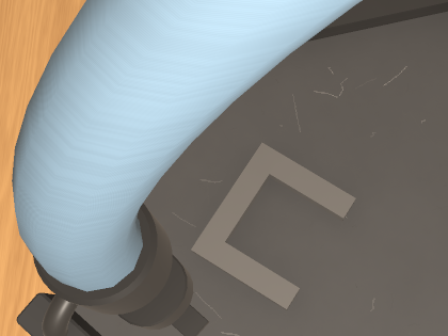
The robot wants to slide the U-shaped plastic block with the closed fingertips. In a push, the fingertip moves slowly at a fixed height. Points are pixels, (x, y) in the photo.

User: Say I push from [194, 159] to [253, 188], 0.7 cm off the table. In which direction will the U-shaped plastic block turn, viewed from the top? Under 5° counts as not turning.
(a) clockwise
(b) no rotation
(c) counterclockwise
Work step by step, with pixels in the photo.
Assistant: In the photo, it goes mostly right.
The center of mass is at [264, 219].
The push's line passes above the center of mass.
Pushing right, above the center of mass, turns it clockwise.
Answer: a
